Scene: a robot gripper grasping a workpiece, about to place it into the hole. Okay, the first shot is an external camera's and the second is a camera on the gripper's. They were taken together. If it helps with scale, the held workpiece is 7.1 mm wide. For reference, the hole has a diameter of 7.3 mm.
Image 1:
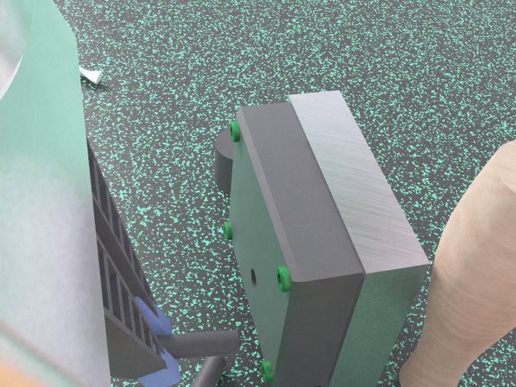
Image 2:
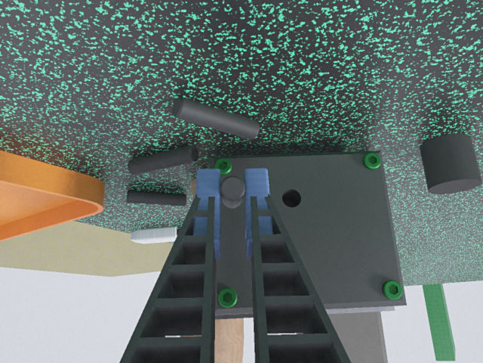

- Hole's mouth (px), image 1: (253, 279)
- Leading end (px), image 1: (237, 342)
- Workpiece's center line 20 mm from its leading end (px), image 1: (171, 346)
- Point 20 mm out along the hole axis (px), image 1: (193, 289)
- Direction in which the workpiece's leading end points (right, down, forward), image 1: [0.94, 0.01, 0.35]
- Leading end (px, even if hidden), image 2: (232, 198)
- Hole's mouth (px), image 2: (291, 198)
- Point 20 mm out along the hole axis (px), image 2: (299, 181)
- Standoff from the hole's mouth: 10.8 mm
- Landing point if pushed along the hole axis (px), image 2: (232, 206)
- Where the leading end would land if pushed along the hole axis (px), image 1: (272, 336)
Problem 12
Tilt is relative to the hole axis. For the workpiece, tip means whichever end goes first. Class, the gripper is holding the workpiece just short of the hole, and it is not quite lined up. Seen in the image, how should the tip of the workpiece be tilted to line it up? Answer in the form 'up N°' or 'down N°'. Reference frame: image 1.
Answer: up 6°
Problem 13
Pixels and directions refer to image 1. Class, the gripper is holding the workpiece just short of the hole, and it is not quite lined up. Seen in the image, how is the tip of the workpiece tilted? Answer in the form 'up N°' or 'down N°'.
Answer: down 6°
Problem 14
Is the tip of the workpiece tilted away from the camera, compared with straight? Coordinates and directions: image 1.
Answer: Yes
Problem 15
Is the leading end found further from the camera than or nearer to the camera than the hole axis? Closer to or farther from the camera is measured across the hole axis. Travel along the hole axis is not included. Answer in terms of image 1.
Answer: Nearer
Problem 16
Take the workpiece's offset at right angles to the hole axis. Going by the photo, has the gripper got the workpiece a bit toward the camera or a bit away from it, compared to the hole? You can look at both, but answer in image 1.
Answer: A bit toward the camera, 14.2 mm.
